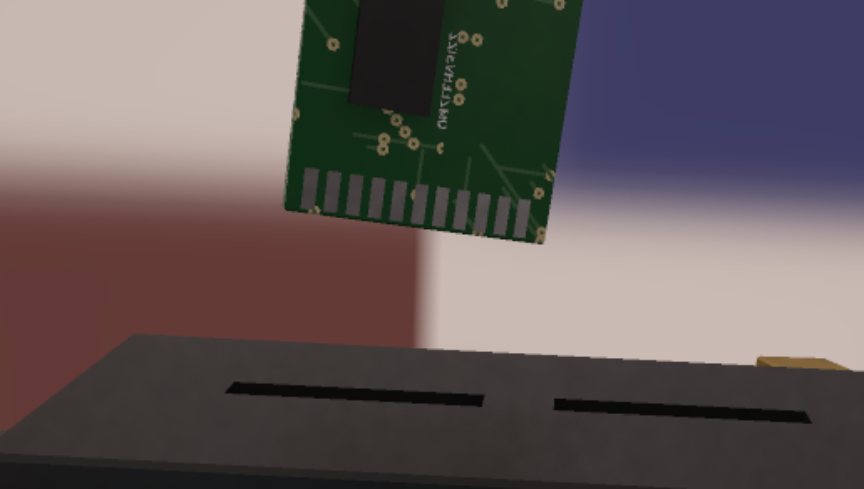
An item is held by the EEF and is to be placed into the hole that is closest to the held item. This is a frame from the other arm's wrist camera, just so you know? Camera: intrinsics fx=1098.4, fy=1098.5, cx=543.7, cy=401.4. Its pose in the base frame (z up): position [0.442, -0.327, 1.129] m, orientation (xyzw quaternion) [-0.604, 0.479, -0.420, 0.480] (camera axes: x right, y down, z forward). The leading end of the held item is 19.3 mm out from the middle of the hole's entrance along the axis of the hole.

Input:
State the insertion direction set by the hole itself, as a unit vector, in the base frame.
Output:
[0.16, 0.03, -0.99]
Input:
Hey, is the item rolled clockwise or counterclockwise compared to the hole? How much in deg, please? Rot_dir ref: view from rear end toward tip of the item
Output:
Counterclockwise, 20°
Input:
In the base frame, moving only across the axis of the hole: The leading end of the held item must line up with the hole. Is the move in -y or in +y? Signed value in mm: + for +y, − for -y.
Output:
8.2
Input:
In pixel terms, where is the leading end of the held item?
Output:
(417, 227)
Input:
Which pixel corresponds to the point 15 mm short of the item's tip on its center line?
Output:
(440, 61)
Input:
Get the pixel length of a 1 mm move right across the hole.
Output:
9.7
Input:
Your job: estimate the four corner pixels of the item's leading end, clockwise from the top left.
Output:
(282, 208), (538, 242), (543, 245), (284, 210)
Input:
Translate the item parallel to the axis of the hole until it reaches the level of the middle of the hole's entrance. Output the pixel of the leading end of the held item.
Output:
(416, 420)
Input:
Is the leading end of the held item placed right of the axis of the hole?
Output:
Yes
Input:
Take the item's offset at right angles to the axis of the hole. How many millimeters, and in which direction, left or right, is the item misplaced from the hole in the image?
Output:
6.0 mm, right
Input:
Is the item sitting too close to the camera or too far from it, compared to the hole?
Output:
Too close
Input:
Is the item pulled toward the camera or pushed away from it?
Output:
pulled
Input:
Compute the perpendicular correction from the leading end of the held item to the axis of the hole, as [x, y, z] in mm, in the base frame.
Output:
[5.3, 8.2, 1.1]
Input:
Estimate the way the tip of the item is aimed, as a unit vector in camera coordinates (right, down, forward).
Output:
[-0.16, 0.96, 0.22]
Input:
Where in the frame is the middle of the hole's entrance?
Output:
(356, 394)
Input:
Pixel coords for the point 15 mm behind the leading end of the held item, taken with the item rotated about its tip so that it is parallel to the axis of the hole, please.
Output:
(418, 58)
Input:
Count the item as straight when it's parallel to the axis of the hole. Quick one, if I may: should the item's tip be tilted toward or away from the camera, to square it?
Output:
Away
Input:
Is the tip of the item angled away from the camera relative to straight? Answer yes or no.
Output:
no
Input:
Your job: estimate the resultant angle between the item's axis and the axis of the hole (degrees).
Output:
10°
